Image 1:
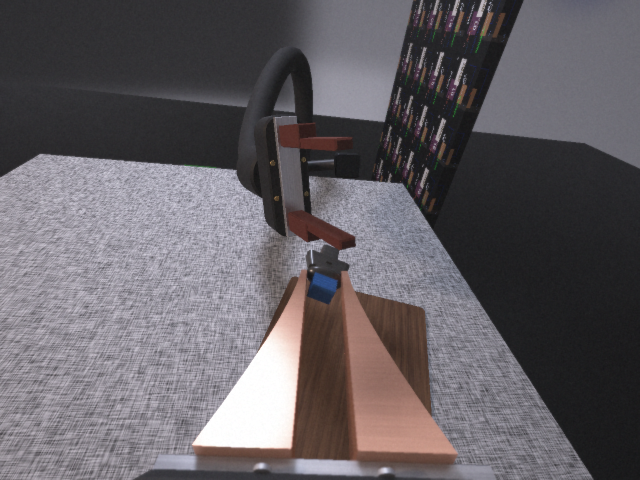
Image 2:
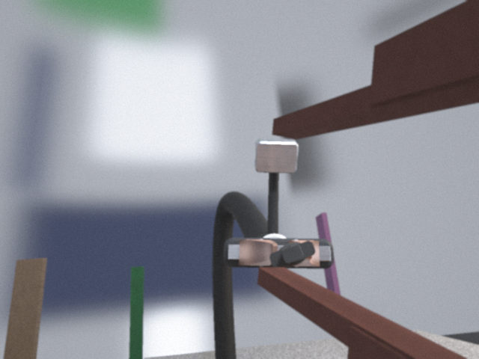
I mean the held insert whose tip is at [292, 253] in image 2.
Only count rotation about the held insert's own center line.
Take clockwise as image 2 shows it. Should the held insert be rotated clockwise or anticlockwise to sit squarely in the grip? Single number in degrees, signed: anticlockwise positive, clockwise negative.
-19

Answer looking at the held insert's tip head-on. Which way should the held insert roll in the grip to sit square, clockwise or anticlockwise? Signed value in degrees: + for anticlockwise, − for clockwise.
-19

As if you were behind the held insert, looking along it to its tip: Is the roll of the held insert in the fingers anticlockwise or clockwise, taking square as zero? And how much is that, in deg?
19° clockwise
